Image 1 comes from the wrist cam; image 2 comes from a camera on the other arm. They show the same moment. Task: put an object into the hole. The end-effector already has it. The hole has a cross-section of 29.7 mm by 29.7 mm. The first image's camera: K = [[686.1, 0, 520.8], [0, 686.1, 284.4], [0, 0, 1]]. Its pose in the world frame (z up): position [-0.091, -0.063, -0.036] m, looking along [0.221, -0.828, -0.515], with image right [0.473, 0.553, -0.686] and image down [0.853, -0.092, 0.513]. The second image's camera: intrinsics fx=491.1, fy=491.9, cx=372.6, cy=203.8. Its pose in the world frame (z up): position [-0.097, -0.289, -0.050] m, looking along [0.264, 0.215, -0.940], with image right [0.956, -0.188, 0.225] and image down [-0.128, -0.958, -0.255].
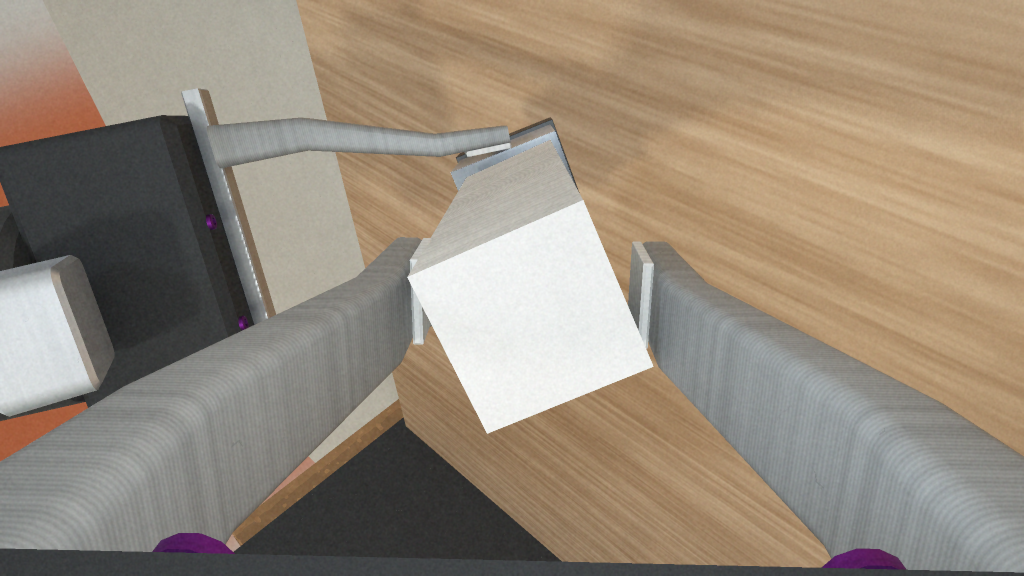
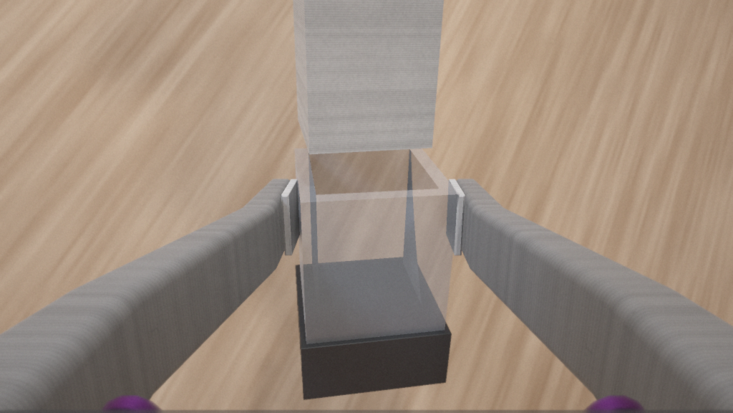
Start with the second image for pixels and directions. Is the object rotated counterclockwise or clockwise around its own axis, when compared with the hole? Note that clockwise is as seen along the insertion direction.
Counterclockwise
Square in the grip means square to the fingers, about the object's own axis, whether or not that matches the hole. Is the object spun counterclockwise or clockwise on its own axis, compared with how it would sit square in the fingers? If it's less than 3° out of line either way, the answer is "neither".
Counterclockwise
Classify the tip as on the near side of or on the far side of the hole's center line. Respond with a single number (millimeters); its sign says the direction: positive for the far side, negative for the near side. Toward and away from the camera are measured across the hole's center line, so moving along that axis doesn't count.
1.7
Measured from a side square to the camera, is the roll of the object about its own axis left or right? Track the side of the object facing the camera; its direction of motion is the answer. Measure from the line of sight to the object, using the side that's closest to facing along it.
Right
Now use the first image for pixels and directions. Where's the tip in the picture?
[526, 200]
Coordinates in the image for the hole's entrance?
[522, 204]
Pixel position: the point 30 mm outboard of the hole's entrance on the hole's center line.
[523, 220]
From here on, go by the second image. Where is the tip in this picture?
[359, 132]
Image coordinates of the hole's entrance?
[368, 169]
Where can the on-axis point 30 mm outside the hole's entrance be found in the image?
[371, 50]
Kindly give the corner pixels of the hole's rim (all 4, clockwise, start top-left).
[308, 152], [409, 148], [439, 188], [316, 194]
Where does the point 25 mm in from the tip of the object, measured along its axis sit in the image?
[361, 30]
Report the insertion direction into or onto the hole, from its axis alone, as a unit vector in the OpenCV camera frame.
[-0.02, 0.90, 0.43]
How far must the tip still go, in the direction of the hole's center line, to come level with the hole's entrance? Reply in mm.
9.3 mm
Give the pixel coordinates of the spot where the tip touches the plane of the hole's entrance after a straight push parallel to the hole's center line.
[359, 166]
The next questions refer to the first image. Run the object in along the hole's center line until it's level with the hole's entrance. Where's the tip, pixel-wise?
[526, 196]
